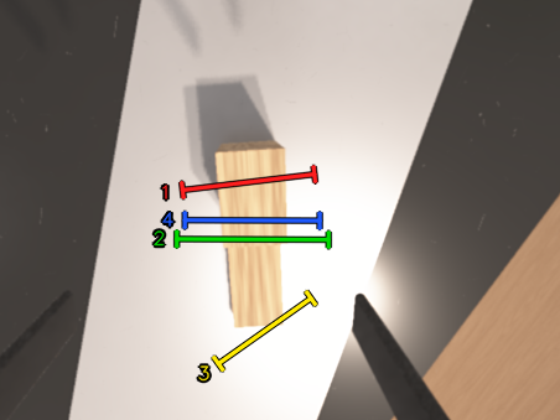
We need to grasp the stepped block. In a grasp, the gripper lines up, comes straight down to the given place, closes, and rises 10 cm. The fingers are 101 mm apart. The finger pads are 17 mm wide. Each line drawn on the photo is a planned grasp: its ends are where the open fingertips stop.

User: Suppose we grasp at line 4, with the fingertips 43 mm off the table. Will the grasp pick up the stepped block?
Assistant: Yes.
